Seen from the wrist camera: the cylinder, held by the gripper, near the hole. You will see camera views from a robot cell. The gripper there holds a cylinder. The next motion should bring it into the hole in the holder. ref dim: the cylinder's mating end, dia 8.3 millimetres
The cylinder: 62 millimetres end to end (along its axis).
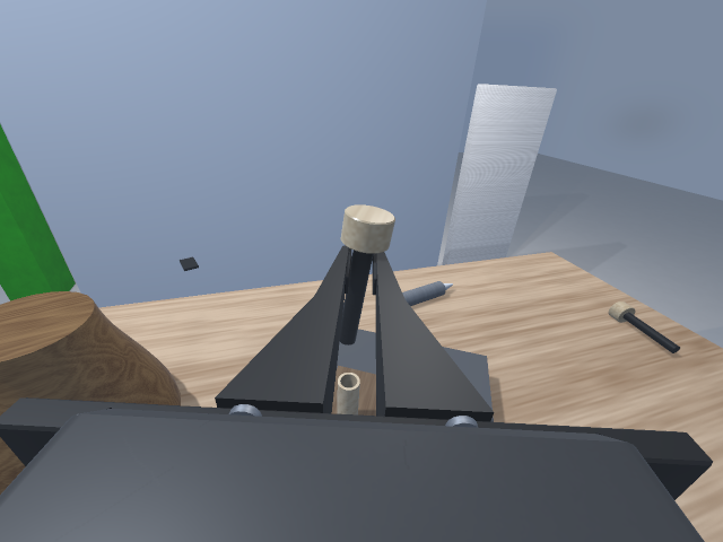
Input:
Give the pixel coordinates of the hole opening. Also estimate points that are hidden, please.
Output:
(348, 381)
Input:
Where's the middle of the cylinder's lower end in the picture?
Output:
(347, 339)
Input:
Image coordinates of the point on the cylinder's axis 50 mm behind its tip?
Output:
(365, 242)
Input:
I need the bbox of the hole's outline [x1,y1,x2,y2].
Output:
[340, 374, 357, 387]
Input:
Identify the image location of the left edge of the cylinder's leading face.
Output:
(338, 338)
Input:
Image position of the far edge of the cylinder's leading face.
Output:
(347, 333)
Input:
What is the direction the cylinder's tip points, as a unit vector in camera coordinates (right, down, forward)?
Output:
[-0.16, 0.86, 0.48]
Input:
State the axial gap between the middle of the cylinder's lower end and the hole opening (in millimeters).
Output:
33.8 mm
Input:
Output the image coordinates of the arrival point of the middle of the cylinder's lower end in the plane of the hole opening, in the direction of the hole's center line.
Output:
(345, 388)
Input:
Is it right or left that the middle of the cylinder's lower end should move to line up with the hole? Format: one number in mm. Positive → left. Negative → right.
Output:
-1.6
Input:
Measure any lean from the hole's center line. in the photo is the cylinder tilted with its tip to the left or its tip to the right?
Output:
left
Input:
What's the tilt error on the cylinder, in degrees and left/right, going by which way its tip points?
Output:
7° left
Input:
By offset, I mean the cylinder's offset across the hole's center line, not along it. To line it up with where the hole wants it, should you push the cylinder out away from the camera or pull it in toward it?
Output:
Push out
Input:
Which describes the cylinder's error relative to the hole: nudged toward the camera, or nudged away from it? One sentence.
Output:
It's nudged toward the camera.
